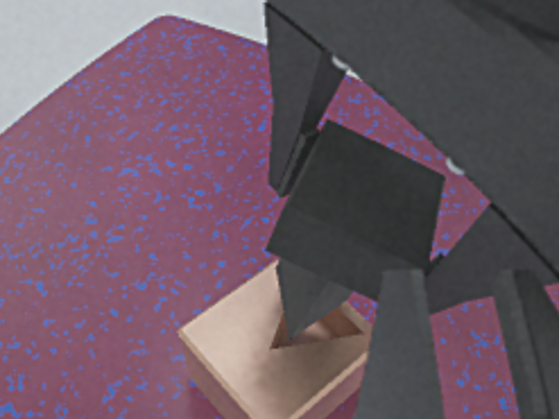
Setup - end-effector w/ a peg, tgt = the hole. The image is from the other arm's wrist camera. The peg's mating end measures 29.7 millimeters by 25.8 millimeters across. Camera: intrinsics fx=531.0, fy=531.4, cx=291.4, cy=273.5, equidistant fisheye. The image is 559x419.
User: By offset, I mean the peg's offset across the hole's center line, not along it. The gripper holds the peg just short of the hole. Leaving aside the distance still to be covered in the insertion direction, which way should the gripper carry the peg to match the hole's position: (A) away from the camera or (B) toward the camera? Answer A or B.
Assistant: B

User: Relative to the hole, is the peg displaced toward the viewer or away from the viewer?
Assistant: Away from the viewer

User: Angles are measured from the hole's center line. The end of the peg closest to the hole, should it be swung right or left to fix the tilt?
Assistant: It should be swung right.

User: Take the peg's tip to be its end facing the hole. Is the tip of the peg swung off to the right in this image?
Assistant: No.

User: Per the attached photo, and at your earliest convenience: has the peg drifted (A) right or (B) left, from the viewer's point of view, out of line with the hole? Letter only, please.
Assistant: B

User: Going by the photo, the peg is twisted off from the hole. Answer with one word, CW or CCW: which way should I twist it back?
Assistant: CW
